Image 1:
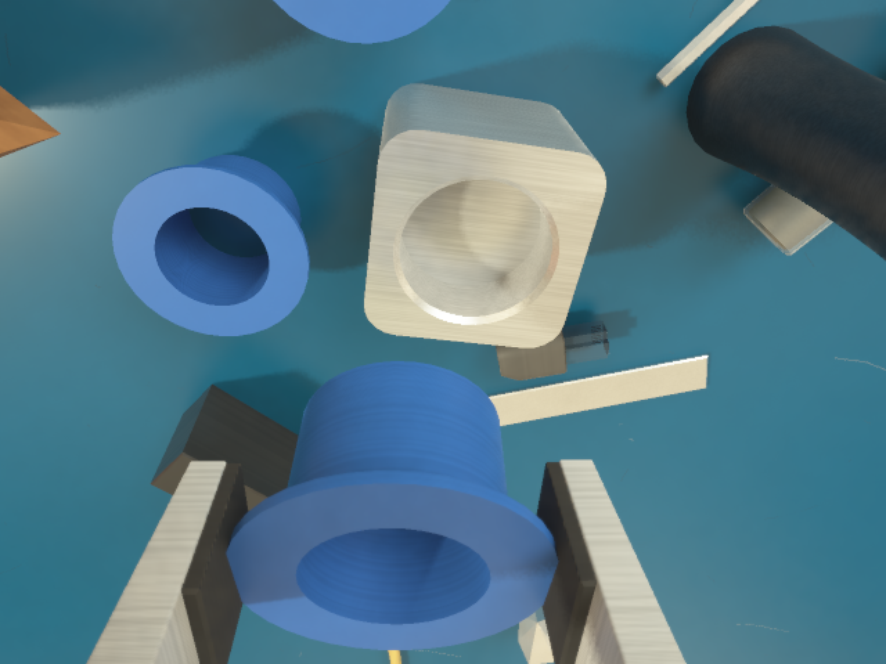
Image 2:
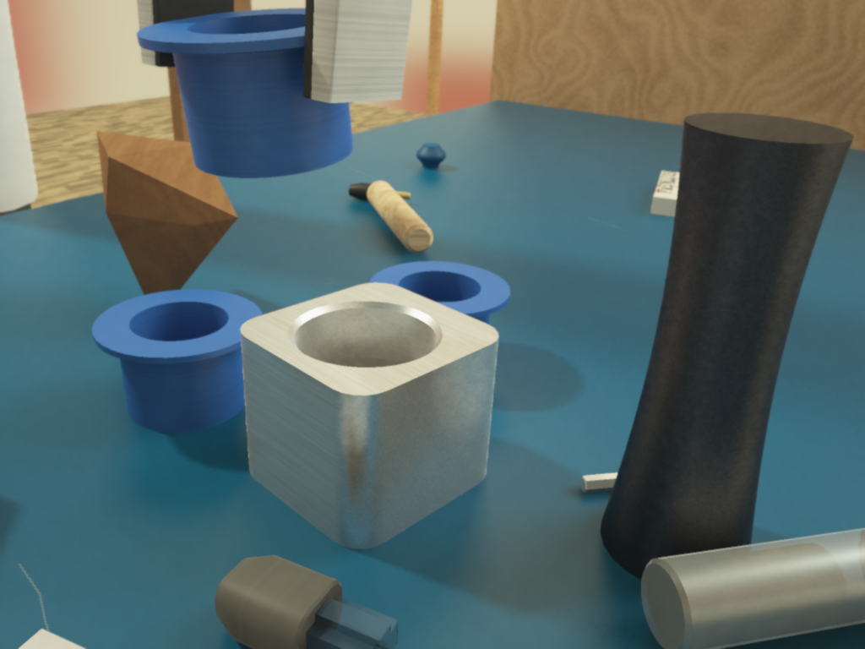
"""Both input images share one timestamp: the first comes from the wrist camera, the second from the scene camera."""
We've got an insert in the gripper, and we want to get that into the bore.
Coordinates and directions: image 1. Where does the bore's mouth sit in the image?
(476, 255)
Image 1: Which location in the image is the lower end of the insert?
(401, 432)
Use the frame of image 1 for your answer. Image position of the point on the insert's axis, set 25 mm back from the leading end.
(395, 555)
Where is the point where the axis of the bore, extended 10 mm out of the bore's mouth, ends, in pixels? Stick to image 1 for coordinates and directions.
(480, 275)
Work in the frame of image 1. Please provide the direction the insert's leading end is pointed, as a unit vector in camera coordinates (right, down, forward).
[-0.01, -0.64, 0.77]
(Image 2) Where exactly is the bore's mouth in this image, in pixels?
(366, 331)
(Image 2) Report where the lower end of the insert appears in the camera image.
(274, 153)
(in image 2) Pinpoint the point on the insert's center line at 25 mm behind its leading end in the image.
(259, 43)
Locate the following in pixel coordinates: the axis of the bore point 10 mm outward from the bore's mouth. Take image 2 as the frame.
(366, 296)
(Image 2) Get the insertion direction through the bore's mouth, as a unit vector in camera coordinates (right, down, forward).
[-0.05, 0.91, 0.42]
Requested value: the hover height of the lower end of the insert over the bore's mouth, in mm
46.4 mm
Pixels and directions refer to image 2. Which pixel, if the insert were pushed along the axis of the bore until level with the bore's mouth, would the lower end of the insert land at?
(281, 328)
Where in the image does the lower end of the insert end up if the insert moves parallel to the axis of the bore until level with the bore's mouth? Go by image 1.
(404, 303)
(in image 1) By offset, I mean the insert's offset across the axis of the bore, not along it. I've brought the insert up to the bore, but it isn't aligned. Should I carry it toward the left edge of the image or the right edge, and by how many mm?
The right edge, 18.7 mm
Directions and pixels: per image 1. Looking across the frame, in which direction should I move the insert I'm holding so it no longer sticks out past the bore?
To the right.
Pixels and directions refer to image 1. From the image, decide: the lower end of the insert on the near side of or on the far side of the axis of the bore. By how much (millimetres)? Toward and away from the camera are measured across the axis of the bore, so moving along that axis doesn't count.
far side, 12.1 mm
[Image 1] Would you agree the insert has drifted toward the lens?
No
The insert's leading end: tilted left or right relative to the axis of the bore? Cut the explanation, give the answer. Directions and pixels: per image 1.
right
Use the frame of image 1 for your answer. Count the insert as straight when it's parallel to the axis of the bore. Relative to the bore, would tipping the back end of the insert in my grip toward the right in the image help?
Yes
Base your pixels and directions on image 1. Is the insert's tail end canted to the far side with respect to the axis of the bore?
yes
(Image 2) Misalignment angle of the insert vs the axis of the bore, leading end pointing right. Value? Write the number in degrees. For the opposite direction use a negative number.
6
